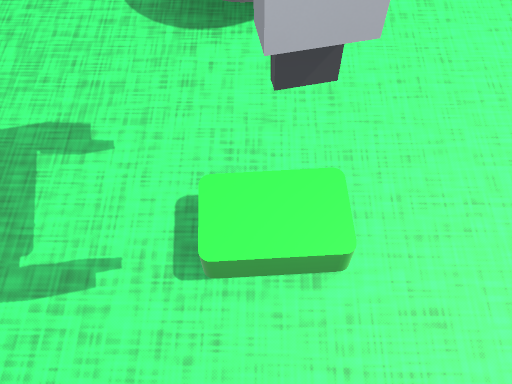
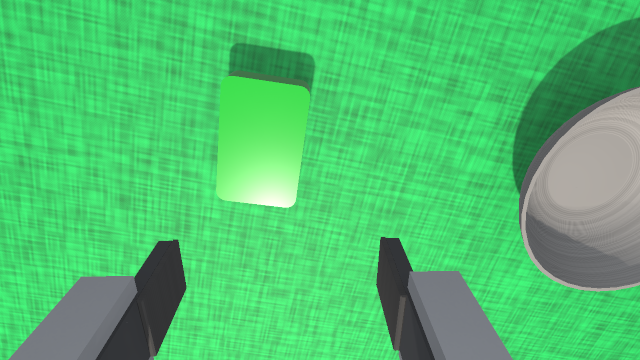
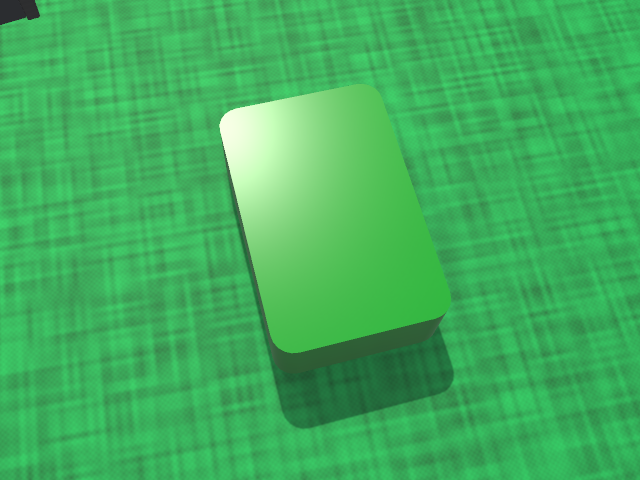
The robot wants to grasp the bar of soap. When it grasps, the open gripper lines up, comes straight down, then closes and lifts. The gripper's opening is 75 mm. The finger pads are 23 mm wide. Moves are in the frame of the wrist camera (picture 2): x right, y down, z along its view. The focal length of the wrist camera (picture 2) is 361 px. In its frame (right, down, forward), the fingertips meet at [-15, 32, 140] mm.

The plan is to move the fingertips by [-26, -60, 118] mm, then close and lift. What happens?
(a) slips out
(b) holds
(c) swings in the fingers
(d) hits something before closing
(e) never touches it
b

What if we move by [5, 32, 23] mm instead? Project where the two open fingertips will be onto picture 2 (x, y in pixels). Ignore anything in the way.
[214, 322] and [381, 319]

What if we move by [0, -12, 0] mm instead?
[183, 233] and [378, 231]

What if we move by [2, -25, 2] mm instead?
[189, 199] and [382, 197]
